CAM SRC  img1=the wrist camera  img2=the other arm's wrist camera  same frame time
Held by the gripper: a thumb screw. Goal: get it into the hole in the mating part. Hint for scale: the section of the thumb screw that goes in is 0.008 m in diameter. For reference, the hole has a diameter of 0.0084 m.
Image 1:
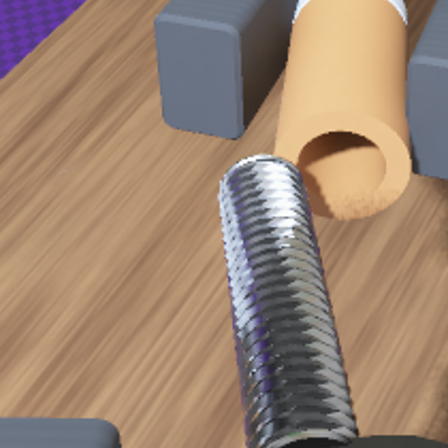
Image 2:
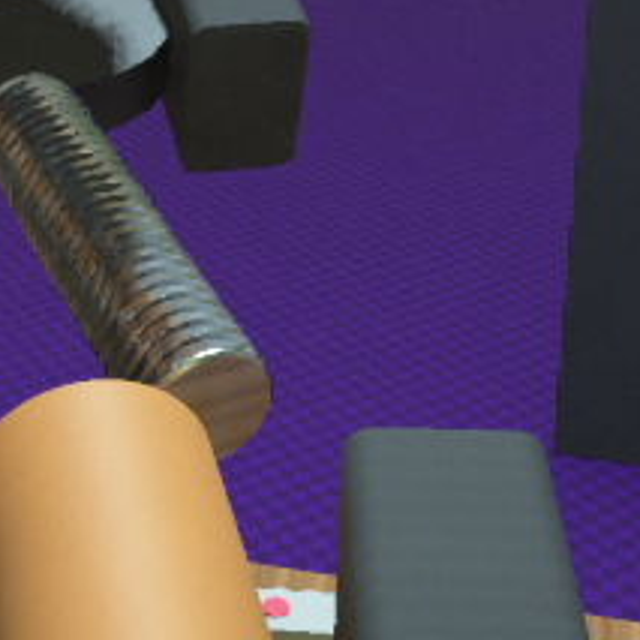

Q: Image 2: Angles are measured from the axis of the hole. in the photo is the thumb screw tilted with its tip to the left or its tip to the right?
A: right
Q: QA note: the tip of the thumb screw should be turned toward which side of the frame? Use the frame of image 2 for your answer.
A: Left
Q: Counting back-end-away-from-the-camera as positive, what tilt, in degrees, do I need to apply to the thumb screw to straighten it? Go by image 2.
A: 4 degrees
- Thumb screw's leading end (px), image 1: (261, 187)
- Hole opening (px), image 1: (341, 167)
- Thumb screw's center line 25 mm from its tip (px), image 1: (295, 394)
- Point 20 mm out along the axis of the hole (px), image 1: (331, 322)
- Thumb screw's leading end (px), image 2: (210, 412)
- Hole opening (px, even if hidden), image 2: (89, 483)
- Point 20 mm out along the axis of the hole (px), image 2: (41, 256)
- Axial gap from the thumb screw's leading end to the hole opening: 4 mm
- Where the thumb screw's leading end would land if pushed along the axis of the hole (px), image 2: (226, 458)
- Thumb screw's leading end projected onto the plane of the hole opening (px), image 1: (265, 162)
